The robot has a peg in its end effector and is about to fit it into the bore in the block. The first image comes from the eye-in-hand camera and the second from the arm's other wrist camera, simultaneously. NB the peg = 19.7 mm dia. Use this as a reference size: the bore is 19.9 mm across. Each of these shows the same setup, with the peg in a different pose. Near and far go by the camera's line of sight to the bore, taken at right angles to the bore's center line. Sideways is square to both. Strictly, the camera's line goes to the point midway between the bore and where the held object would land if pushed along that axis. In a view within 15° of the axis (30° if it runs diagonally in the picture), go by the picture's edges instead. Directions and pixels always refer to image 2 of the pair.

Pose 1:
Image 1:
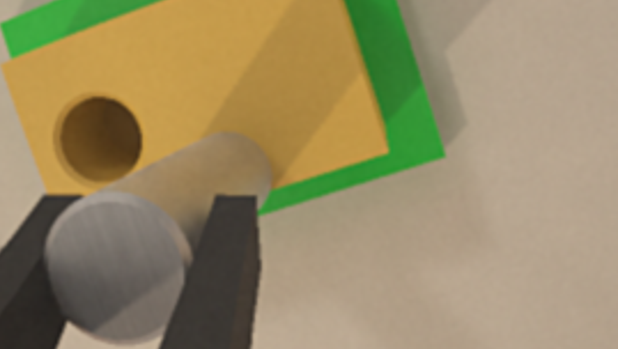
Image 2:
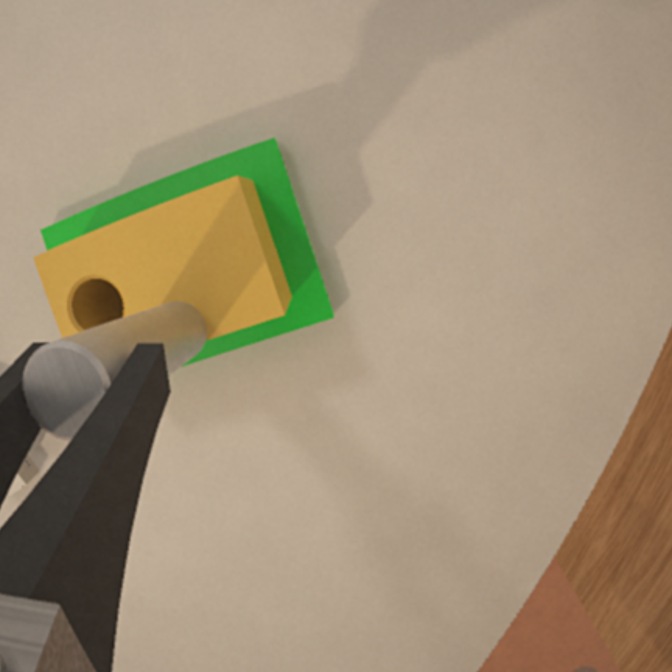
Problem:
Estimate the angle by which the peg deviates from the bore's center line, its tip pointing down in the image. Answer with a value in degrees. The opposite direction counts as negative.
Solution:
+4
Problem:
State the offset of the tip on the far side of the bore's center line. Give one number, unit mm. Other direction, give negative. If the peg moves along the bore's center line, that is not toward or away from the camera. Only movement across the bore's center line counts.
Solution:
-22
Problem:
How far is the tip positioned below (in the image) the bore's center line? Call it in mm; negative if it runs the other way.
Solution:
+21

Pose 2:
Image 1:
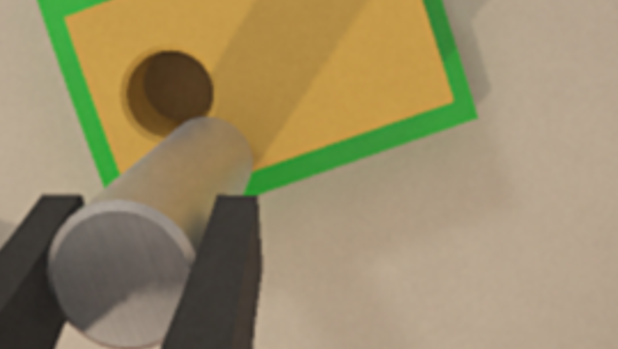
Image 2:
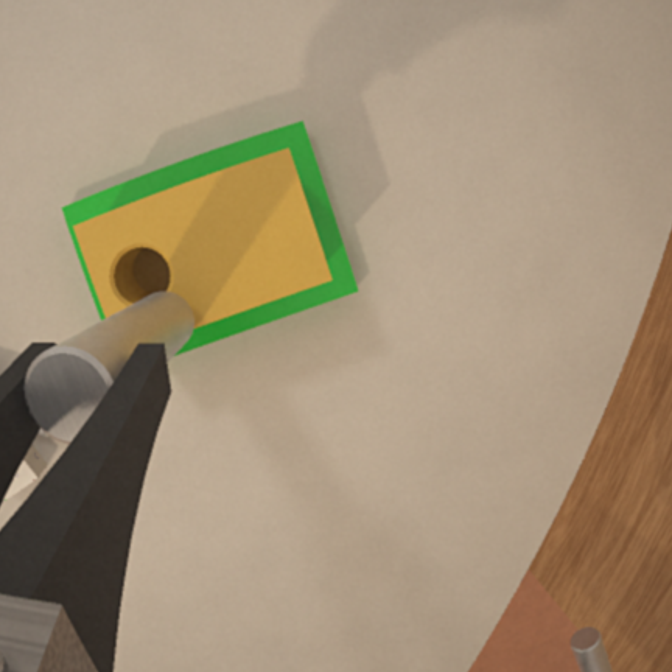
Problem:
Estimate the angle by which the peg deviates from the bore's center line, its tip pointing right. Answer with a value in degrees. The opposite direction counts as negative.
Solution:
+5
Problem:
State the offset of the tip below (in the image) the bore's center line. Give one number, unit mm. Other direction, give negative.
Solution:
+14
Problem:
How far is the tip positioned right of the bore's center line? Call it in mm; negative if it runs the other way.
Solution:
+9
